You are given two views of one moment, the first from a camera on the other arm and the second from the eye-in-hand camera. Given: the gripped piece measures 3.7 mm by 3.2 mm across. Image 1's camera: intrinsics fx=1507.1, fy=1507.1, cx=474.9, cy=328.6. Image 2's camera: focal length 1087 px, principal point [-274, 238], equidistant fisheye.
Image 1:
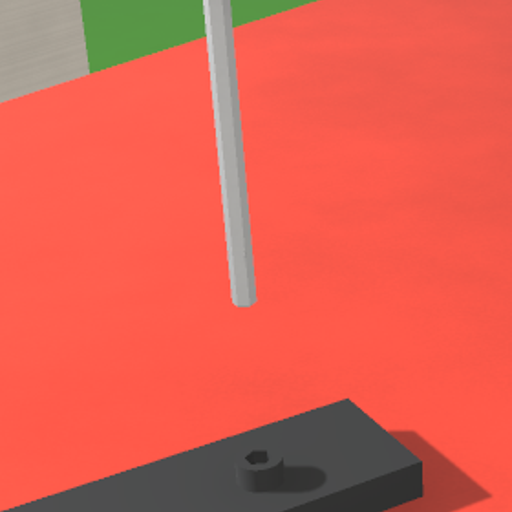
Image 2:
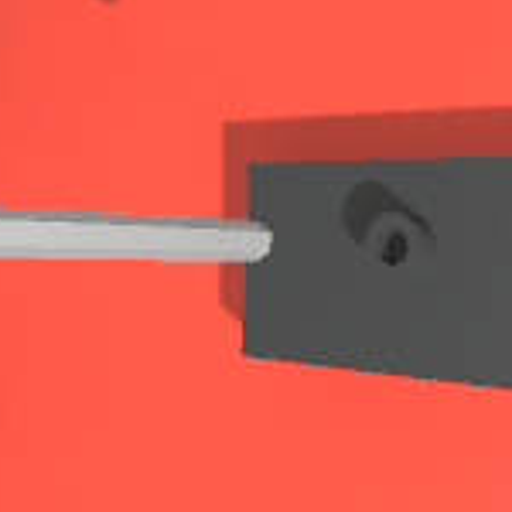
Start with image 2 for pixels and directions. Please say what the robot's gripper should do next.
It's lined up and straight, so push it straight in.
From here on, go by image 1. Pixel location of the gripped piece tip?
[244, 303]
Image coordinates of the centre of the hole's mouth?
[258, 457]
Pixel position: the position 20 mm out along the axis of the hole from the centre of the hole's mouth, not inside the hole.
[248, 346]
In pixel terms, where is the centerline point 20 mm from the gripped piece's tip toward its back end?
[233, 179]
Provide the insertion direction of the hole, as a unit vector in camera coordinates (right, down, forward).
[0.01, 0.89, 0.46]
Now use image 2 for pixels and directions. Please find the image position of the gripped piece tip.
[258, 241]
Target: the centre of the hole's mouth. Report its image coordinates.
[392, 247]
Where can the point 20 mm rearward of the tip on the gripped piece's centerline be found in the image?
[117, 236]
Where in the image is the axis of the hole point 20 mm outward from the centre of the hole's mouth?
[300, 243]
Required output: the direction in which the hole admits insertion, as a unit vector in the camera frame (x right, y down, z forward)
[0.89, 0.02, 0.45]
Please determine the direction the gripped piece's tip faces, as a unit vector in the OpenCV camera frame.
[0.89, 0.02, 0.45]
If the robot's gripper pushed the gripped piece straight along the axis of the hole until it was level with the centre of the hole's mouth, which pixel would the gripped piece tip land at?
[392, 246]
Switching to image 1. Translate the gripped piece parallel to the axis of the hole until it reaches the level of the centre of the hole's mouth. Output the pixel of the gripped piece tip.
[258, 457]
